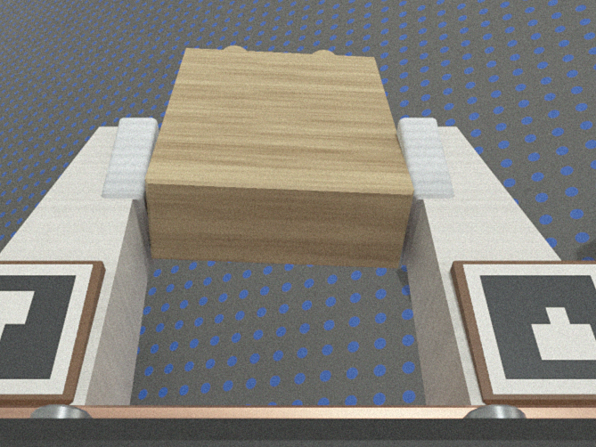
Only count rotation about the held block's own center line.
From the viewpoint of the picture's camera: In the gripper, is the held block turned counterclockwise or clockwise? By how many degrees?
Clockwise, 2.8°
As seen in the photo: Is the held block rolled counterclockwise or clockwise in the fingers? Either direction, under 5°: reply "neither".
neither
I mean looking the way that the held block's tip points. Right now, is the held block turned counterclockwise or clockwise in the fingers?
Clockwise
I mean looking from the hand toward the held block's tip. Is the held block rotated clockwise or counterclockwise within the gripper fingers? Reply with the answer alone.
Clockwise
